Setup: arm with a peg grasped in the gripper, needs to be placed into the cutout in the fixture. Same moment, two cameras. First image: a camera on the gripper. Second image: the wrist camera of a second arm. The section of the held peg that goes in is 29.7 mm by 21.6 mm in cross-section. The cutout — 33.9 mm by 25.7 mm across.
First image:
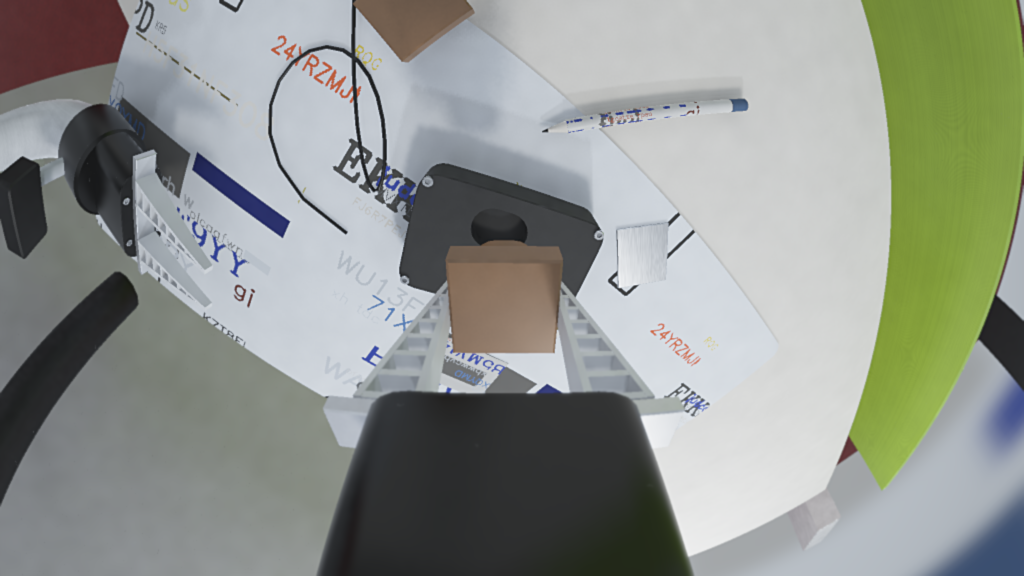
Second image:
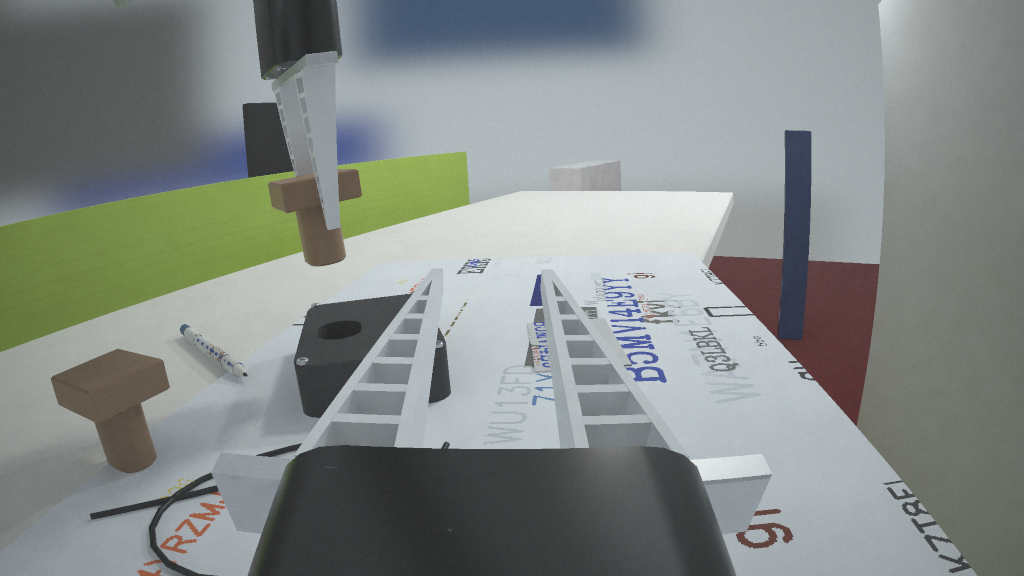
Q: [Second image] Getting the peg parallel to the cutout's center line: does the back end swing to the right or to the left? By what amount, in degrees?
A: right, 4 degrees
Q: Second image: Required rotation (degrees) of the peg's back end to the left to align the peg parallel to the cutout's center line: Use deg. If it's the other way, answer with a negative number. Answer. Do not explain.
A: -4
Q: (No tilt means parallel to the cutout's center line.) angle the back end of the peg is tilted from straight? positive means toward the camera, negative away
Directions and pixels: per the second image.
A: +2°
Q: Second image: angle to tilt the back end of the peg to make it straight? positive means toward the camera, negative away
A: -2°
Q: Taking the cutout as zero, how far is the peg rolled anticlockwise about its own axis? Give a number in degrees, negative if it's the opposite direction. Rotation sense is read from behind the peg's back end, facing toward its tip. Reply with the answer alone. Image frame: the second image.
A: 18
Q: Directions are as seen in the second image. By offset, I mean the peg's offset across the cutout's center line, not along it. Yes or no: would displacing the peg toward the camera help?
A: Yes
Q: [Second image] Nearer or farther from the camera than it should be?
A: farther
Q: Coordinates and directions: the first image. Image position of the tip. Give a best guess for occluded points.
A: (504, 260)
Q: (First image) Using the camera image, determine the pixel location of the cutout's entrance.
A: (499, 231)
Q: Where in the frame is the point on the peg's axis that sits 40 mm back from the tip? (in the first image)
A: (504, 301)
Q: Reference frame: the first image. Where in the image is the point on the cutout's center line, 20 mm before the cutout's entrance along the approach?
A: (499, 245)
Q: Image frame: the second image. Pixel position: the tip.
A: (325, 260)
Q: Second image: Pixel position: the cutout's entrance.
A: (339, 329)
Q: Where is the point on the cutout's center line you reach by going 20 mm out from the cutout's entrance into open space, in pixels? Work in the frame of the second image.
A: (334, 295)
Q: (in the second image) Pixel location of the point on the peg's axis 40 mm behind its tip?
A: (312, 189)
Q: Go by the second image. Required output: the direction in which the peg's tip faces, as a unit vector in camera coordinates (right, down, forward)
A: [0.11, 0.95, 0.29]
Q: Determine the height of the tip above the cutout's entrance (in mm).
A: 40 mm
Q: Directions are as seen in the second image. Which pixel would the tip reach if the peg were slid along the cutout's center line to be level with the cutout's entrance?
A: (335, 329)
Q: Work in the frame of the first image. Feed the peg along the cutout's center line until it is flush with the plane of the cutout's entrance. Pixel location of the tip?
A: (503, 228)
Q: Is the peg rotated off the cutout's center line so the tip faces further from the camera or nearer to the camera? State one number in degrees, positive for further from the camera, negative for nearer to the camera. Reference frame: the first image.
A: 4
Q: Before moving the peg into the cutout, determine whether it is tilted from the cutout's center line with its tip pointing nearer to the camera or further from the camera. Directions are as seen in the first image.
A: further
